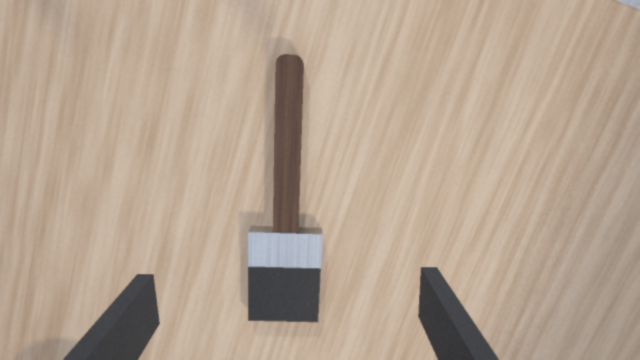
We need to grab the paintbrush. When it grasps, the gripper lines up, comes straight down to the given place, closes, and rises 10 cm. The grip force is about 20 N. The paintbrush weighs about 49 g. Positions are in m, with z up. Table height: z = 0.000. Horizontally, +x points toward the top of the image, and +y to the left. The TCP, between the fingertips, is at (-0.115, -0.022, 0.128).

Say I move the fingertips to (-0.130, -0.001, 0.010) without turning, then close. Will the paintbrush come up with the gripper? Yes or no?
Yes
